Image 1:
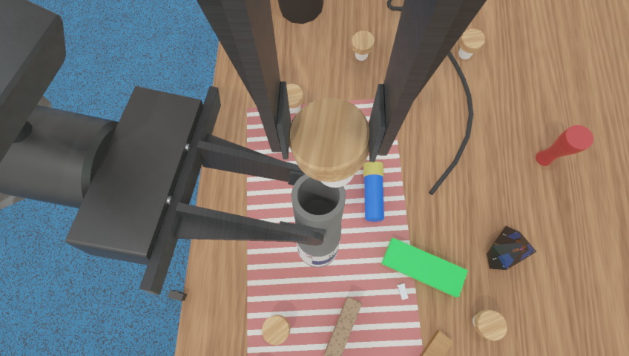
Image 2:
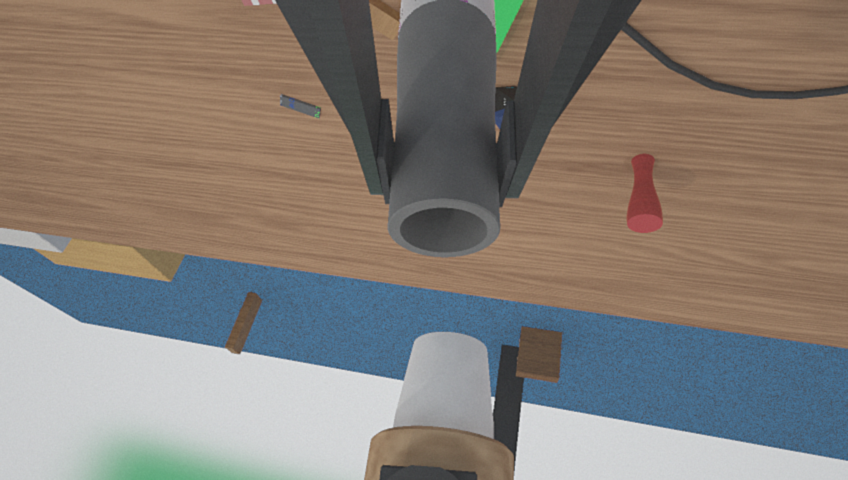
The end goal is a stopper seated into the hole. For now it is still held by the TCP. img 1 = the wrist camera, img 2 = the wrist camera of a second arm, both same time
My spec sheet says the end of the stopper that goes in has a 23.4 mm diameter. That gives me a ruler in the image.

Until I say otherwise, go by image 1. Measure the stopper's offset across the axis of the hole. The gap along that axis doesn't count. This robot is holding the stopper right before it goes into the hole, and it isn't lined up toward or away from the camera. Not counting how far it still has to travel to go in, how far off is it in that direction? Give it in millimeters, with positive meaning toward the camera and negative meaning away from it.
-1.7 mm
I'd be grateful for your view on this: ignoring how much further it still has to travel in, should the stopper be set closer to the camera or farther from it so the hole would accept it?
closer
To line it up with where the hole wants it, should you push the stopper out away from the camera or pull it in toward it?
Pull in
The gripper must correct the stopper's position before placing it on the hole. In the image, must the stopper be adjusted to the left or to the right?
To the left
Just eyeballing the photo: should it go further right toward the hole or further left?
It should go further left.
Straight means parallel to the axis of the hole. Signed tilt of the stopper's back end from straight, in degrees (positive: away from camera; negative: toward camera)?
-3.9°
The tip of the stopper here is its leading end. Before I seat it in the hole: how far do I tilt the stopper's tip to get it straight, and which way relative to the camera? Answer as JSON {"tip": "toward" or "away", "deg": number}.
{"tip": "toward", "deg": 3.9}
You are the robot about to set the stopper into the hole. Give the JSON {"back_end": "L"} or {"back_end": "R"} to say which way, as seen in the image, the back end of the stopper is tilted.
{"back_end": "L"}
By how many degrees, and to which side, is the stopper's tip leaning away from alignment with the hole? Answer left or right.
7.0 degrees, right
